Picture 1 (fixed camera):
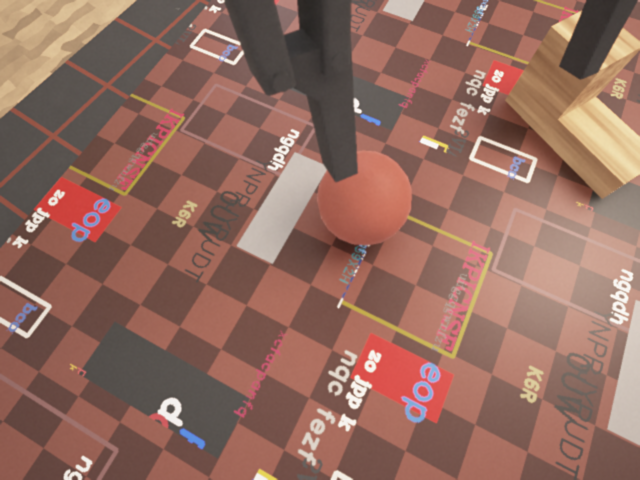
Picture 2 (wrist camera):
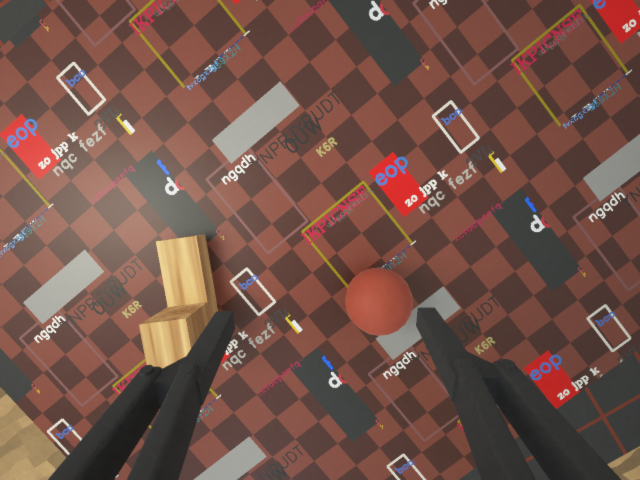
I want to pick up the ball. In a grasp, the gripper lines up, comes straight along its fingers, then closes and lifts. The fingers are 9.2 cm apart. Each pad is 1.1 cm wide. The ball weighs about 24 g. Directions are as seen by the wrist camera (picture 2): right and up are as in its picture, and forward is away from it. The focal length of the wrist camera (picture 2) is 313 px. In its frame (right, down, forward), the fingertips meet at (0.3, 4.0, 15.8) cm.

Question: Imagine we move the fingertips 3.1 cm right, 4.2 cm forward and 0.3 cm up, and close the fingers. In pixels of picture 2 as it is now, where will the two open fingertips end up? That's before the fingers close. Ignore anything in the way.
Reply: (300, 299) and (445, 296)

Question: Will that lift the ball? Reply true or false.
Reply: true

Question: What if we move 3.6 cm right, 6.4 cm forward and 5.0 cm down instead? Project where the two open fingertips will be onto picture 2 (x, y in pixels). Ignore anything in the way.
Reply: (309, 367) and (439, 365)

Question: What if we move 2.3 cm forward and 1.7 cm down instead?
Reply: (245, 339) and (404, 336)
